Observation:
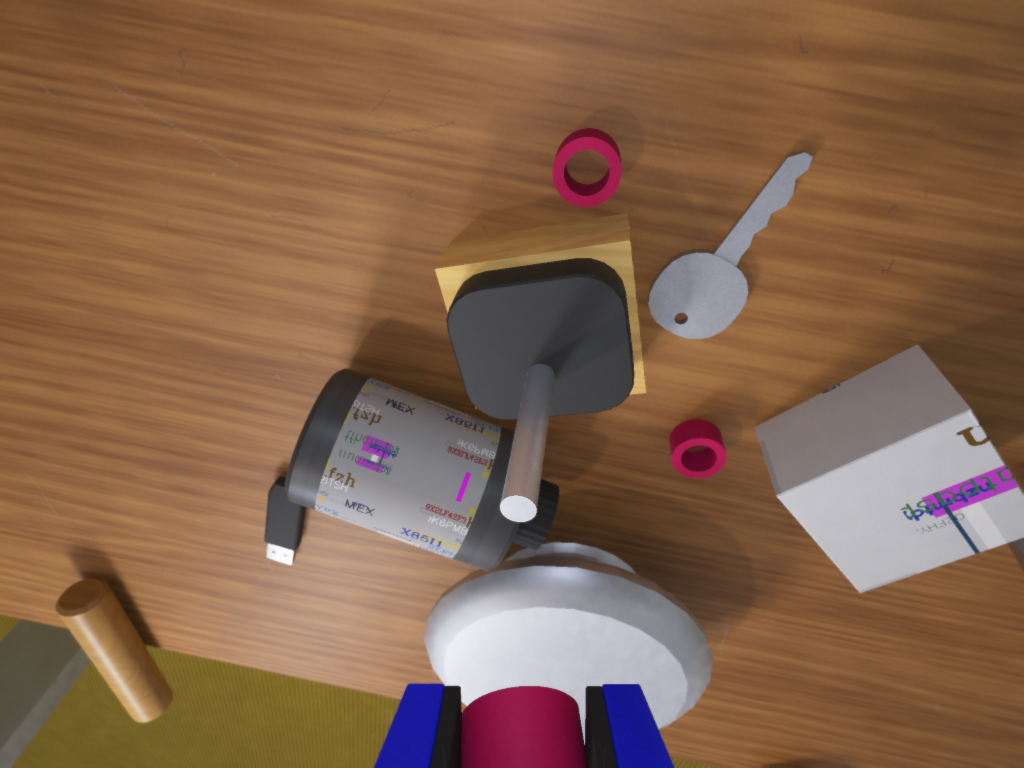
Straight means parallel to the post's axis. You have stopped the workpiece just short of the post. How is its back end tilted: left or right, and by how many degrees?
Right, 12°
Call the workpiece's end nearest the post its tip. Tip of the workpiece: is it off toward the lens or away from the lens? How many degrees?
Toward the lens, 3°
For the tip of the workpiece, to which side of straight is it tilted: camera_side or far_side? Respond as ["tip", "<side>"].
["tip", "camera_side"]
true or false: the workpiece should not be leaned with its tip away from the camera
false
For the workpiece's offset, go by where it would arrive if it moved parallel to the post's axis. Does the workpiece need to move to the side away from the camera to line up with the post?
Yes
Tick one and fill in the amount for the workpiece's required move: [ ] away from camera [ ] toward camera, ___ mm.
Away from camera, 1 mm
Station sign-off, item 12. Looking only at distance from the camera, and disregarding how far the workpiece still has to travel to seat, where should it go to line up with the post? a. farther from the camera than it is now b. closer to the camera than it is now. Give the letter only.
a
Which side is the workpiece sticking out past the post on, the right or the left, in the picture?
right
